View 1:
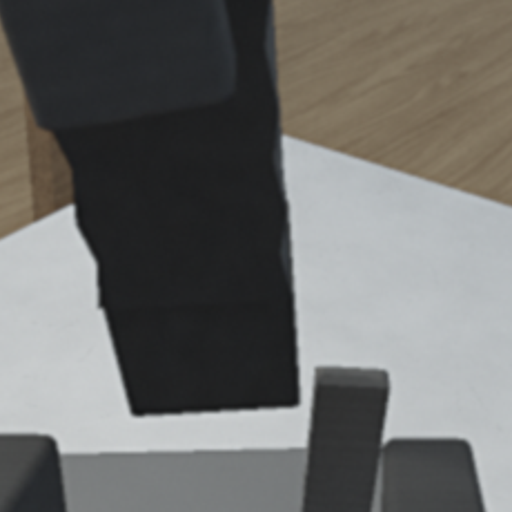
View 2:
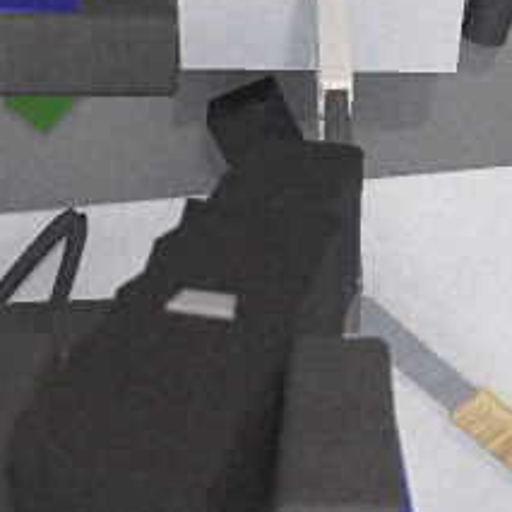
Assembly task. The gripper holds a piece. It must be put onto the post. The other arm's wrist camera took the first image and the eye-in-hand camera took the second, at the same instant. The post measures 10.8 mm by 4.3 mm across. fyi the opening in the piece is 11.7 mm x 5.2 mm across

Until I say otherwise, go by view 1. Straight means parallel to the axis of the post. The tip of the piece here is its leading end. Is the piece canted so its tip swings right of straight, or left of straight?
Right
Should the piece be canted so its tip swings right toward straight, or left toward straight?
Left
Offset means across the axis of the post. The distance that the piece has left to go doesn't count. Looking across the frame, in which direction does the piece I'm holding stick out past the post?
To the left.
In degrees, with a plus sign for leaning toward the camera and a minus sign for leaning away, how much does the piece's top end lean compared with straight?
+15°
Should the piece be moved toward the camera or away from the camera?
away from the camera
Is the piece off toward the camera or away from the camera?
toward the camera
